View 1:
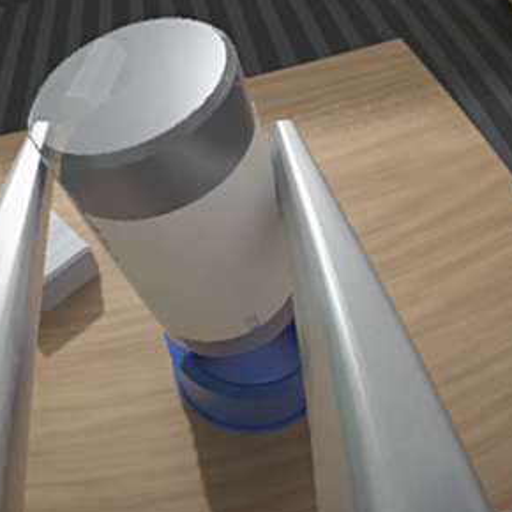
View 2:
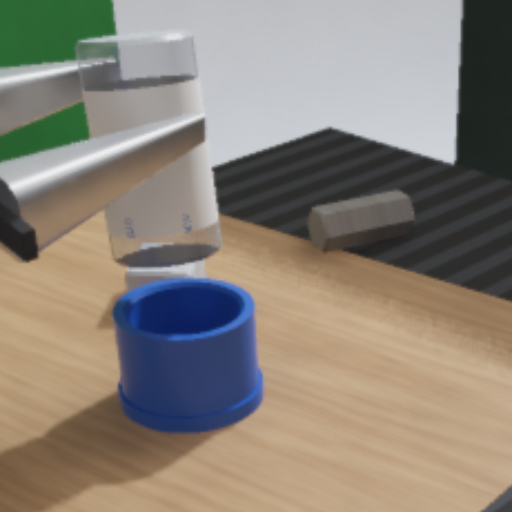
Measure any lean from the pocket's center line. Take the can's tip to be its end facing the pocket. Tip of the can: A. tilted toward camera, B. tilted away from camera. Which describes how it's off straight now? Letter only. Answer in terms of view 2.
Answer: A
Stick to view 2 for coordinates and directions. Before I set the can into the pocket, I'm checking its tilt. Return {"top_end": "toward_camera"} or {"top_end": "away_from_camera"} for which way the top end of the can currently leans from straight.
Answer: {"top_end": "away_from_camera"}
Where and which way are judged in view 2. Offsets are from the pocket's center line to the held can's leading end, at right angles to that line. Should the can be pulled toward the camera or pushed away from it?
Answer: pulled
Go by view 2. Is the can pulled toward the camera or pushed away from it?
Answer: pushed
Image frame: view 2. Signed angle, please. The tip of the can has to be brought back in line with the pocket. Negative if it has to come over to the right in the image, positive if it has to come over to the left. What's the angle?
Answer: 3°
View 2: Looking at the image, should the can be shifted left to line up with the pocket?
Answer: No
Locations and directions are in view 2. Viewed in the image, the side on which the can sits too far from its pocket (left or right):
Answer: Left
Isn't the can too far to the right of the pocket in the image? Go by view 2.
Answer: No
